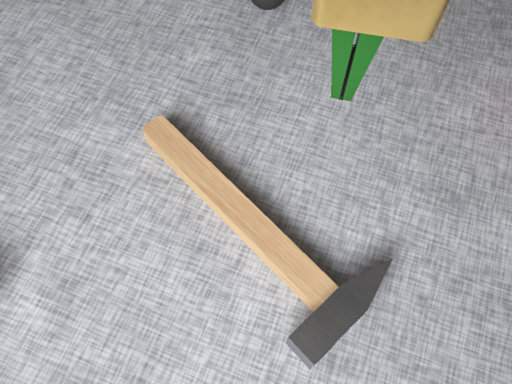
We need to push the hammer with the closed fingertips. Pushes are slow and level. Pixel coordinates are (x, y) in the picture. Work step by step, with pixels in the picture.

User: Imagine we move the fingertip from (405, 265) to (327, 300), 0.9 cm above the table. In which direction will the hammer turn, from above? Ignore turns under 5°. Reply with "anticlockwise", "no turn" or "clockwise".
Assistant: Center of mass: (322, 300)
Looking along the push, its line passes 0.1 cm left of the center of mass.
The fingertip meets that side 54° from head-on, so it slides along it, and the force ends up right of the center of mass.
That turns it counterclockwise.
Answer: anticlockwise
